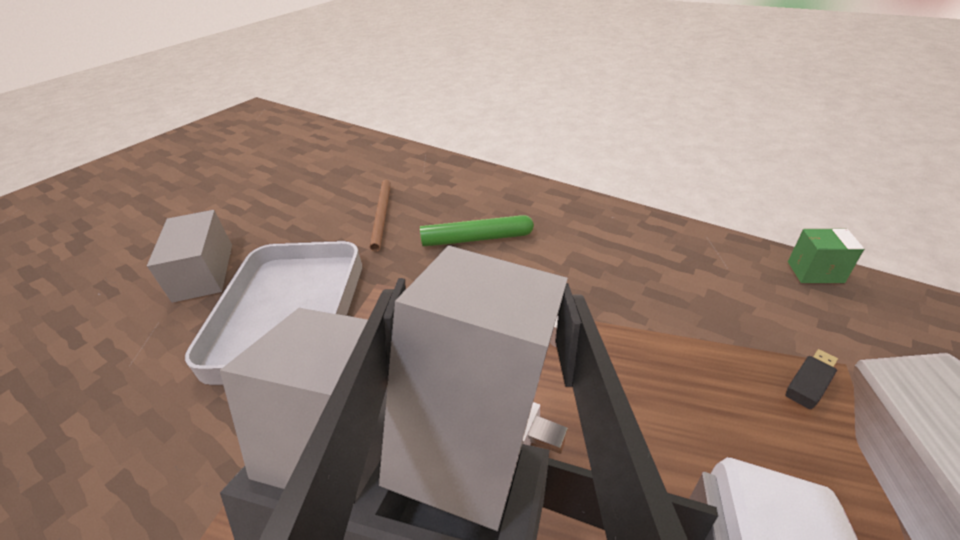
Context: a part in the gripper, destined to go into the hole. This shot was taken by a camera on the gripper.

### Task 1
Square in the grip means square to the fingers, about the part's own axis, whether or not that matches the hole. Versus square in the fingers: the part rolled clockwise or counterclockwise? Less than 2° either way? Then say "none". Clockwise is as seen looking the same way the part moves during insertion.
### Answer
clockwise

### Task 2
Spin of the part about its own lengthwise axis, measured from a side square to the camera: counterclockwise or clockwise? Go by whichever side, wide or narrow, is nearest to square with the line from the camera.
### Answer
clockwise

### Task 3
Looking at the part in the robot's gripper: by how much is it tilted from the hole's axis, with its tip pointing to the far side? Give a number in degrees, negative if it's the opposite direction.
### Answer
1.9

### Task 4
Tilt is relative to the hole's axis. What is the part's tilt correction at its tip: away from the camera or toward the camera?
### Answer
The tip needs 1.9° toward the camera.

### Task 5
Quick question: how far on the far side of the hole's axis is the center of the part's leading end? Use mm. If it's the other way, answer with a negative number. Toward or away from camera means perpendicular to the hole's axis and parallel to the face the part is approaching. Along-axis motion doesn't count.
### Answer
3.3

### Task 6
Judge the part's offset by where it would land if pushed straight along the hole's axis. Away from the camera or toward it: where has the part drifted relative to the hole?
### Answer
Away from it
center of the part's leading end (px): [457, 459]
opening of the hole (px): [453, 480]
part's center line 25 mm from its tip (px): [467, 408]
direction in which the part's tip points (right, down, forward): [-0.16, 0.88, 0.45]
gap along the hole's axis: 6.5 mm
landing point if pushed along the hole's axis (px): [457, 472]
